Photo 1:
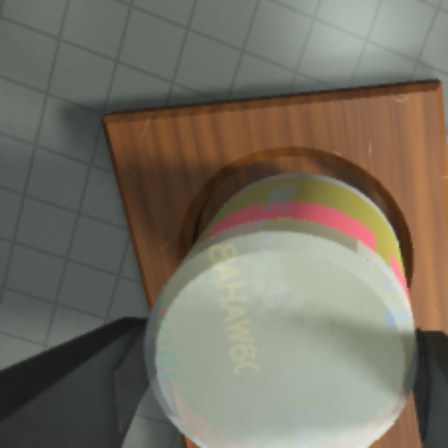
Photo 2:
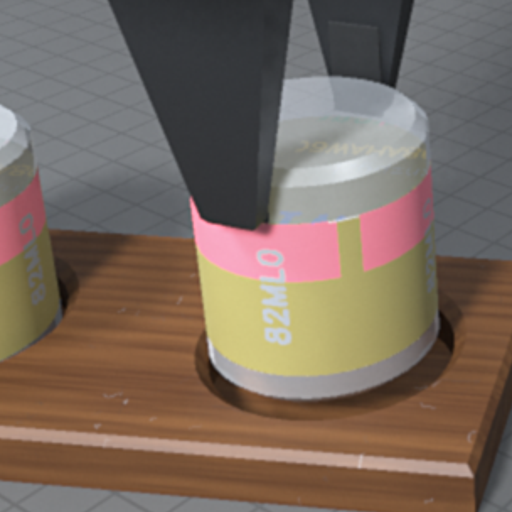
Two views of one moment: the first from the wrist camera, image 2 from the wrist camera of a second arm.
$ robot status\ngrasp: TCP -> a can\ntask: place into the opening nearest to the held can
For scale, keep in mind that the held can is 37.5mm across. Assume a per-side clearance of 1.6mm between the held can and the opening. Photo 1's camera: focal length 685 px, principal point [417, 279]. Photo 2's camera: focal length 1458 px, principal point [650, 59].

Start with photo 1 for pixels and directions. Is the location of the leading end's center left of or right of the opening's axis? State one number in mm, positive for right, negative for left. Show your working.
Leading end at [303, 266], opening at [297, 263]
Gap along the axis ≈ 0.2 mm
Pushed straight in, it lands at [303, 266]
Its miss has a component of 6.7 px right
Scale that way ≈ 5.29 px/mm
Offset = 6.7 / 5.29 = 1.3 mm
=> 1.3
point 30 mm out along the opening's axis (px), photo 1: [282, 328]
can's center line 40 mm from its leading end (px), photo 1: [282, 364]
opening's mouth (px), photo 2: [332, 338]
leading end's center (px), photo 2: [326, 340]
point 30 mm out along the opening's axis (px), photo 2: [319, 179]
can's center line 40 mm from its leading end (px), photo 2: [307, 124]
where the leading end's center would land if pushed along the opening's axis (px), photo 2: [326, 341]
